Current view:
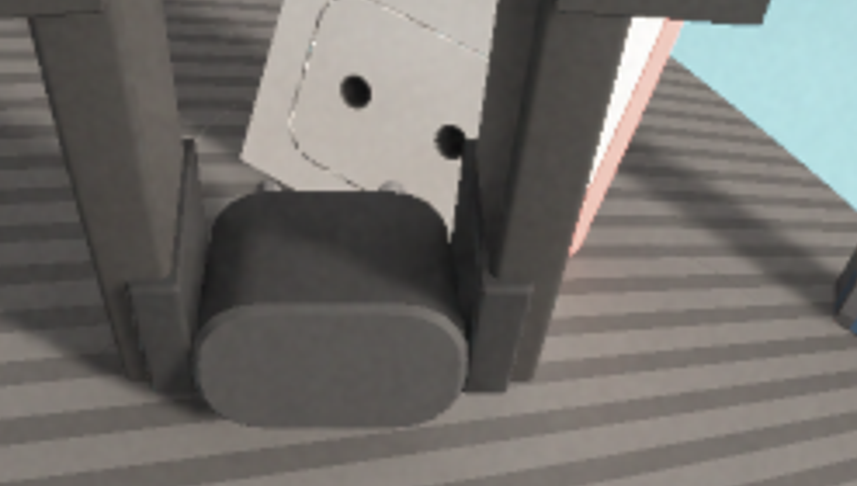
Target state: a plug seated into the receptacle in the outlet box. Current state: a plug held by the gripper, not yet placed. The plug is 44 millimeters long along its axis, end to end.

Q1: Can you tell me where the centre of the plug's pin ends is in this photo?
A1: (329, 191)

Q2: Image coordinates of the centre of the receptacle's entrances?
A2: (402, 116)

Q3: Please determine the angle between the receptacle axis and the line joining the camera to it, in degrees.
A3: 31°

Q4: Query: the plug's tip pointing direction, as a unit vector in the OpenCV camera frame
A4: [0.00, -0.68, 0.73]

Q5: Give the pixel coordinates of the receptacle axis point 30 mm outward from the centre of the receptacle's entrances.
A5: (305, 163)

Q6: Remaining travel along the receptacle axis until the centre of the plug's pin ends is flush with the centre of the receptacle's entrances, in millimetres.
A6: 21 mm

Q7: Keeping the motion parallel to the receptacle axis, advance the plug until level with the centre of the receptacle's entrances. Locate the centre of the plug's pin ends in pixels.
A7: (394, 155)

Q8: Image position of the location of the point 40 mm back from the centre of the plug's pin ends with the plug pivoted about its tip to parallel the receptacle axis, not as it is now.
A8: (164, 283)

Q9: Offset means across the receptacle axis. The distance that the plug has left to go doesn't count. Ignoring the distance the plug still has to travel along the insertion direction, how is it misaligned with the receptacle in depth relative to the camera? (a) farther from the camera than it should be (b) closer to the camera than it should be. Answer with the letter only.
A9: a

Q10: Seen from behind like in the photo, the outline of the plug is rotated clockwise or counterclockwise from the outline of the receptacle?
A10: counterclockwise

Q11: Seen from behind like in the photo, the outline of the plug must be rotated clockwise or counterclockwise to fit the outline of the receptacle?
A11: clockwise

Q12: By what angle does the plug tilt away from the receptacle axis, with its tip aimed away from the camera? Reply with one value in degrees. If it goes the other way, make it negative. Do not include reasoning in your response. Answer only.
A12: +21

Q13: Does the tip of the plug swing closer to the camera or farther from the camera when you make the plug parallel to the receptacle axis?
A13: closer

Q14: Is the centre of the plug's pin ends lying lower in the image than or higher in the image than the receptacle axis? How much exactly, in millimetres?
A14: lower, 5 mm

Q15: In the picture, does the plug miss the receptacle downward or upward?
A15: It misses downward in the picture.

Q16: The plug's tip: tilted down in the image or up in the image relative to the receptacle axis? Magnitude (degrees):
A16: up, 26°

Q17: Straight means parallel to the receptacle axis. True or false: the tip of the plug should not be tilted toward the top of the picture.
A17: True
